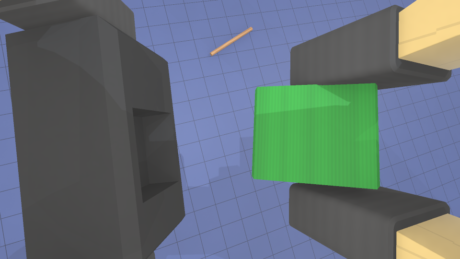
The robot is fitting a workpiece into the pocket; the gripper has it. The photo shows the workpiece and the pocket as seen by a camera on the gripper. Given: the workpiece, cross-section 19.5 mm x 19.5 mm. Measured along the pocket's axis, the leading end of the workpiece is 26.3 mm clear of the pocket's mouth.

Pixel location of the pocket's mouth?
(159, 150)
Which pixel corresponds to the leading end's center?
(261, 135)
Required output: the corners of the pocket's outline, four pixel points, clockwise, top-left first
(132, 107), (171, 113), (178, 181), (142, 203)
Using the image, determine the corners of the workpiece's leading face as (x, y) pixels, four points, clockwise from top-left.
(255, 90), (269, 107), (267, 171), (251, 175)
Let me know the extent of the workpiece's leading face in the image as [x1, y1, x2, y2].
[251, 90, 269, 175]
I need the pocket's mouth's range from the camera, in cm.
6.4 cm
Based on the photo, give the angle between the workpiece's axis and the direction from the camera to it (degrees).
79
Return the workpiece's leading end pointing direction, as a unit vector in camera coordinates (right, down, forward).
[-0.95, -0.01, 0.32]
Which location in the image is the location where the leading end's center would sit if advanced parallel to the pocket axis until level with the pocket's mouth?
(163, 147)
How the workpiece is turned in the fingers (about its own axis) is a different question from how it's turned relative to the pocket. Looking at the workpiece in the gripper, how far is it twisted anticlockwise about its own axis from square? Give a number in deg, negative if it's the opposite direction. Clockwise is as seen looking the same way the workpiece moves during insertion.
-8
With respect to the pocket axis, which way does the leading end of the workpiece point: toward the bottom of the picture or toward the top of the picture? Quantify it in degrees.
8 deg up
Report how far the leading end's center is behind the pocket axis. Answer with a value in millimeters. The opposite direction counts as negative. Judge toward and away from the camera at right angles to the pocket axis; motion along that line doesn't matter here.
2.6
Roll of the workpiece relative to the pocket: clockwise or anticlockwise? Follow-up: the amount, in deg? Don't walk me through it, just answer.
8 deg clockwise
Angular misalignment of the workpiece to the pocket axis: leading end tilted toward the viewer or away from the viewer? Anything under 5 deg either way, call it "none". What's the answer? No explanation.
Away
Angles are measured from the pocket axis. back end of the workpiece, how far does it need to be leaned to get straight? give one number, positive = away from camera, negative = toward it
+10°
